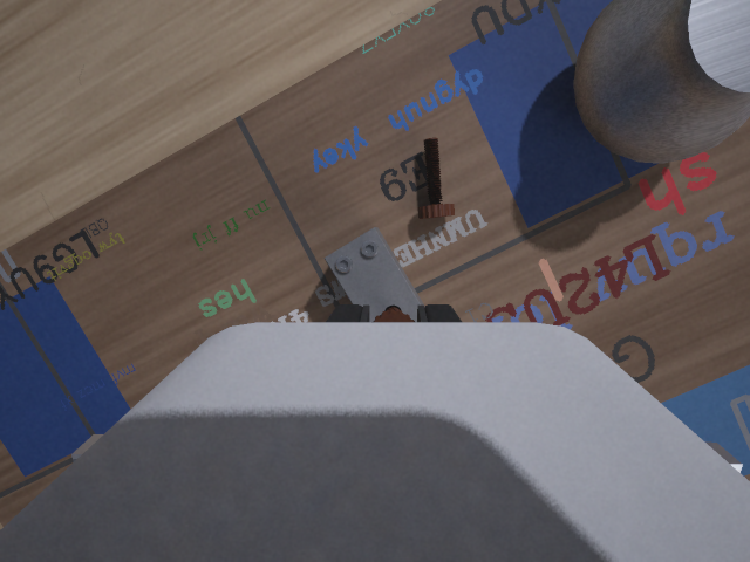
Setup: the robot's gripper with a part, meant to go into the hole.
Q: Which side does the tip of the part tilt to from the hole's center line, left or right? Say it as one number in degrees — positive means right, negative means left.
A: 0

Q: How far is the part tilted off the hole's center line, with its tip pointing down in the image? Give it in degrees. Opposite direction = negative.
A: 0

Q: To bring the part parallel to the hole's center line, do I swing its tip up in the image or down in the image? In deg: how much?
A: 0°

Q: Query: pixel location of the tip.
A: (393, 315)

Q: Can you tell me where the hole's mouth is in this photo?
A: (393, 314)

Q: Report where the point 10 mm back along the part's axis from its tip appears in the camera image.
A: (393, 321)

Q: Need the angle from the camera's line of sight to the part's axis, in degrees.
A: 12°

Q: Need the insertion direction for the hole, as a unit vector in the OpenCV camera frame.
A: [0.04, -0.14, 0.99]

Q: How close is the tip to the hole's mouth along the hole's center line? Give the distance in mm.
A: Hard to tell when looking along the axis: roughly 0 to 6 mm. A side view would help.

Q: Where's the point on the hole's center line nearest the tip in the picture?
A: (393, 315)

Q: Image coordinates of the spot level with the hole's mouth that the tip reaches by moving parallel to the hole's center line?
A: (393, 314)
